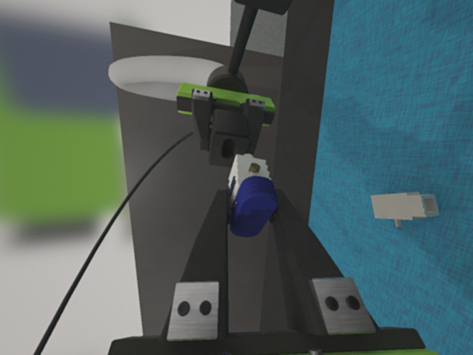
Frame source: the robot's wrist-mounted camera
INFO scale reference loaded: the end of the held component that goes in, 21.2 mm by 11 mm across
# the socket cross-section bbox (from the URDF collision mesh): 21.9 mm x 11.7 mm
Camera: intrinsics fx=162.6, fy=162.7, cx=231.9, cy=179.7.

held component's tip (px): (245, 163)
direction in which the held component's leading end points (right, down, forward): [0.00, -0.66, 0.75]
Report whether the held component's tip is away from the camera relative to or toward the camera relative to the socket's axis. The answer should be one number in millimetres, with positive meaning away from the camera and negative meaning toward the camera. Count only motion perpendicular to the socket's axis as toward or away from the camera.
9.2
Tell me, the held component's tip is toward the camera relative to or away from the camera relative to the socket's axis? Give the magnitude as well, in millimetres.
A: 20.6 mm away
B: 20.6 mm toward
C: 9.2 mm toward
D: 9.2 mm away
D
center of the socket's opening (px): (228, 149)
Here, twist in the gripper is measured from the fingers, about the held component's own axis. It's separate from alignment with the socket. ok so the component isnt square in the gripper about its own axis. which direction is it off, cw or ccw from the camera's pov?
cw
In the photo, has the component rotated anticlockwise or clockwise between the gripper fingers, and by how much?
It has rotated 14° clockwise between the fingers.
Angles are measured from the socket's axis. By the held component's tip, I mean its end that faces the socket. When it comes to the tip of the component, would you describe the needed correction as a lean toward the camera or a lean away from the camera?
Toward
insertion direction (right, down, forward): [-0.03, -0.74, 0.67]
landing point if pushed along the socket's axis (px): (244, 155)
